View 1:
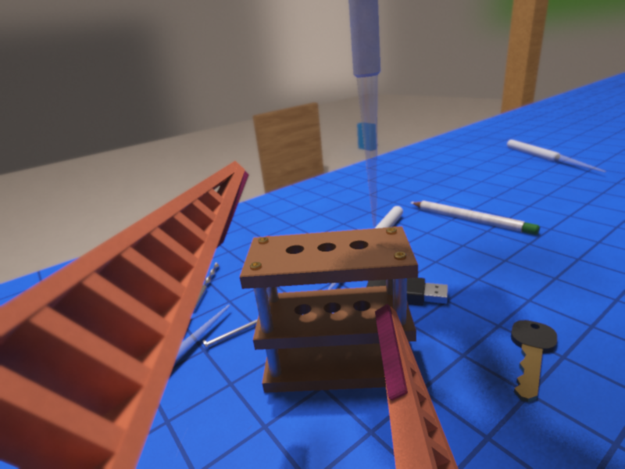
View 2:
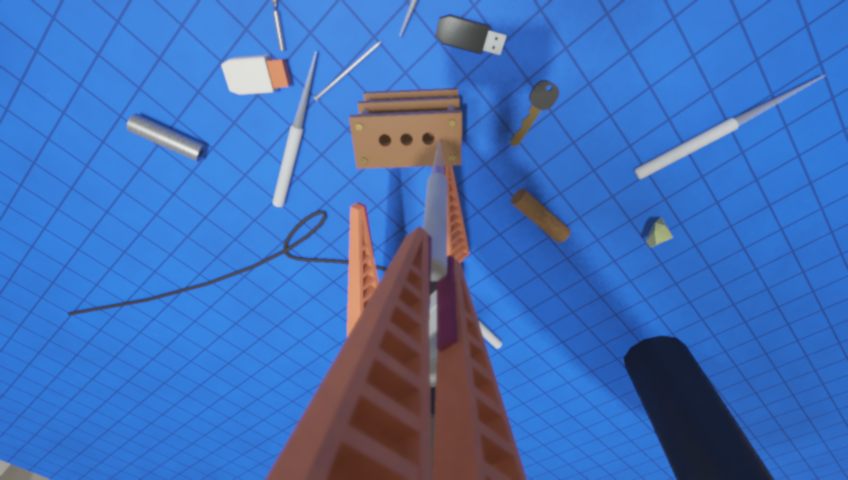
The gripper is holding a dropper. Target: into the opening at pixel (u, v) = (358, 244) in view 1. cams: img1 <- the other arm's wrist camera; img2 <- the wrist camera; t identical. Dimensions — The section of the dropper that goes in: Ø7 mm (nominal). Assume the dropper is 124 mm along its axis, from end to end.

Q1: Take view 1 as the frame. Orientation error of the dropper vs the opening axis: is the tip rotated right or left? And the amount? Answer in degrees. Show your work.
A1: Tip at (374, 226)
50 mm back along its center line: (367, 89)
If it were straight, that would be at (371, 89)
The difference has a component of 3.2 px left
At about 3.05 px/mm, that's 3.2 / 3.05 = 1.0 mm
Its rear end leans asin(1.0 / 50) = 1° that way, so its tip points right
Answer: Right, 1°
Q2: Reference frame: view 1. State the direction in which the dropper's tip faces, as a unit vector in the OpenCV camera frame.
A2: [0.12, 0.90, 0.43]
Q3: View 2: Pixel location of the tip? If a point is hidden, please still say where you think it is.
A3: (439, 142)
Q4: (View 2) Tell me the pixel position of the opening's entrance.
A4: (428, 138)
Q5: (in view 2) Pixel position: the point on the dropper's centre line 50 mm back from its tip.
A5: (437, 177)
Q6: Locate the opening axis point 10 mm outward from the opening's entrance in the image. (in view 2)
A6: (427, 144)
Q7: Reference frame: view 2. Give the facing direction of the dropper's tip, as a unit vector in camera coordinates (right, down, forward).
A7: [0.05, -0.53, 0.84]
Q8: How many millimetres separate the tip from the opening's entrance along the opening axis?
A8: 7.5 mm
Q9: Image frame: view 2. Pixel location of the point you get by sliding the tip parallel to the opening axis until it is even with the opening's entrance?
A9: (439, 137)
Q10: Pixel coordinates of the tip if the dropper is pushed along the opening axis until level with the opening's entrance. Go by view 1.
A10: (375, 243)
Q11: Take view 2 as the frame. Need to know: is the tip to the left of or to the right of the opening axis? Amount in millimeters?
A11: Right, 6.5 mm
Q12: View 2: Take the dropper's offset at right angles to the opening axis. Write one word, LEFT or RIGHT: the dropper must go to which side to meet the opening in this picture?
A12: LEFT
